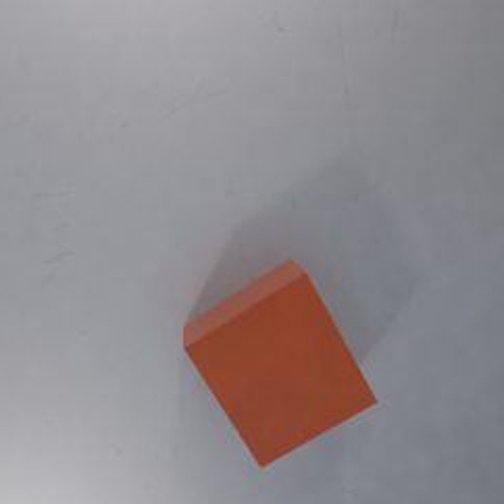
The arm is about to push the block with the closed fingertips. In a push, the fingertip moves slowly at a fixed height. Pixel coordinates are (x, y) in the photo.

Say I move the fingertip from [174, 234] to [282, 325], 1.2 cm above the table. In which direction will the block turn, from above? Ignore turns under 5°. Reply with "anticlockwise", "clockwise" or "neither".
clockwise
